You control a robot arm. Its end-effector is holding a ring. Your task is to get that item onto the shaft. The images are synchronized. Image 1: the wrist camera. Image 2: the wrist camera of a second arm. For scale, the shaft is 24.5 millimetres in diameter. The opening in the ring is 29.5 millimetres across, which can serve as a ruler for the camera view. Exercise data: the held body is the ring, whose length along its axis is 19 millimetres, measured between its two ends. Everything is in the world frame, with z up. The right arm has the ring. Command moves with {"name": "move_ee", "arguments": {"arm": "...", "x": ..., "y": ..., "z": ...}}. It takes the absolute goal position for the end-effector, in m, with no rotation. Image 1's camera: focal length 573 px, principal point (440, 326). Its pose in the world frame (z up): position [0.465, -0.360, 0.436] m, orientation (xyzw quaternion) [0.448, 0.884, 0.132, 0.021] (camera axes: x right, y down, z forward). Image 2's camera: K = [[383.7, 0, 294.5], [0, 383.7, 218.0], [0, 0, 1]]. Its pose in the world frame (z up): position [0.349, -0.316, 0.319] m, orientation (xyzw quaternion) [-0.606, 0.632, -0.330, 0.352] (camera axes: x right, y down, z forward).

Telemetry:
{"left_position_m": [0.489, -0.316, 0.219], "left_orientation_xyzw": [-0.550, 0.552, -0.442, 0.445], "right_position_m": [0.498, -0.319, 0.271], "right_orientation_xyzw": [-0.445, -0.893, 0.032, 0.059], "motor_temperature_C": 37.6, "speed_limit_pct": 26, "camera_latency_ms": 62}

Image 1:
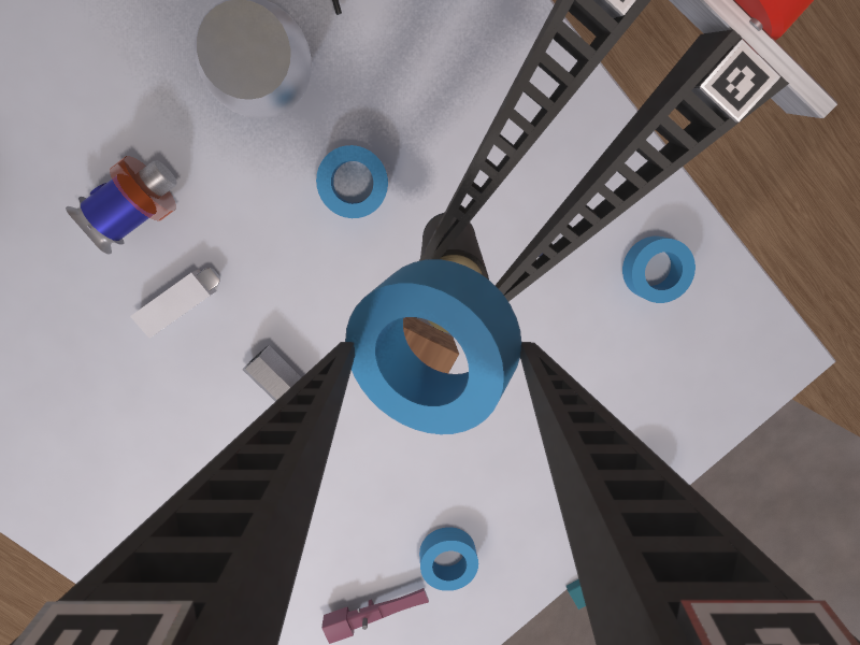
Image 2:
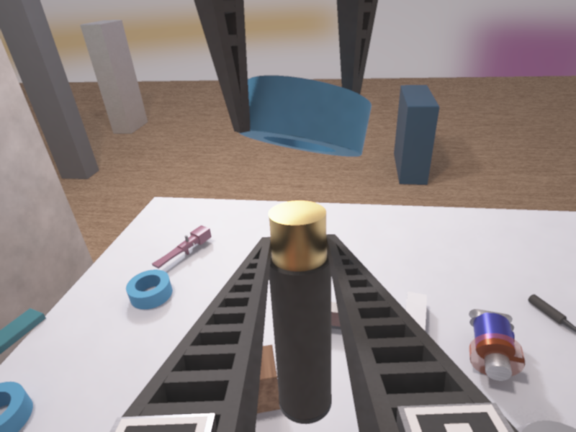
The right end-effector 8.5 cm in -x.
{"name": "move_ee", "arguments": {"arm": "right", "x": 0.413, "y": -0.319, "z": 0.271}}

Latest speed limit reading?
26%

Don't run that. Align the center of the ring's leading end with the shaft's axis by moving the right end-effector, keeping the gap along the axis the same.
{"name": "move_ee", "arguments": {"arm": "right", "x": 0.494, "y": -0.317, "z": 0.271}}
